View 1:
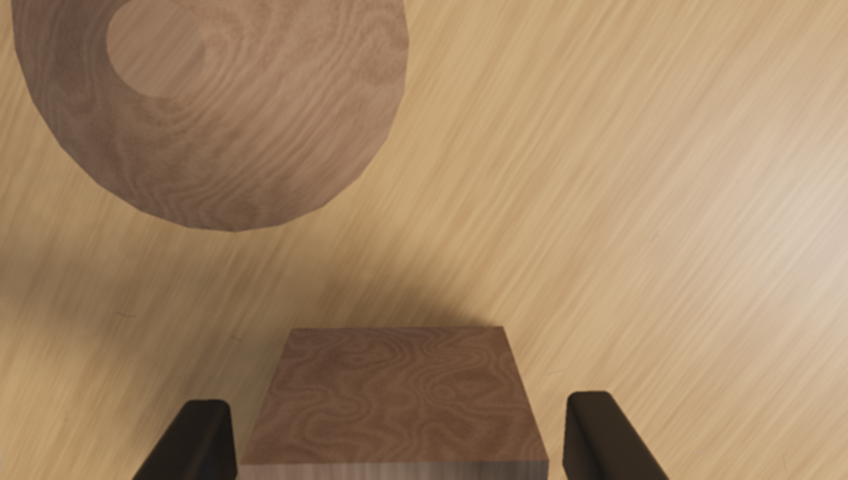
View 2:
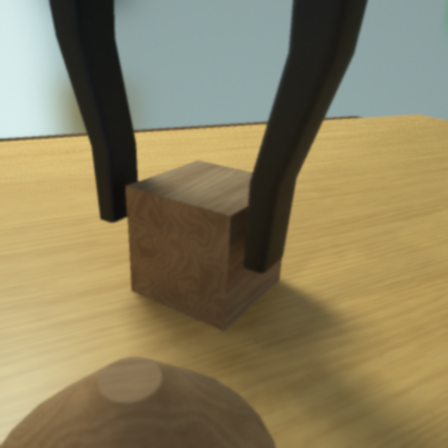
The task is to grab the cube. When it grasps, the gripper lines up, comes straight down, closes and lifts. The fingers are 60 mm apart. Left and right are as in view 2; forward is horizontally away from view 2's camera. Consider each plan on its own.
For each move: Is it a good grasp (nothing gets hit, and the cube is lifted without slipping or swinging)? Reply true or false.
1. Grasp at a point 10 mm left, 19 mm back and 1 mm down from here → false
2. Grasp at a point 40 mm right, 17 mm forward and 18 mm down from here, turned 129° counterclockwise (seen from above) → false
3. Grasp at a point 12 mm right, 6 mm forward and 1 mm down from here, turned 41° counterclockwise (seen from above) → false
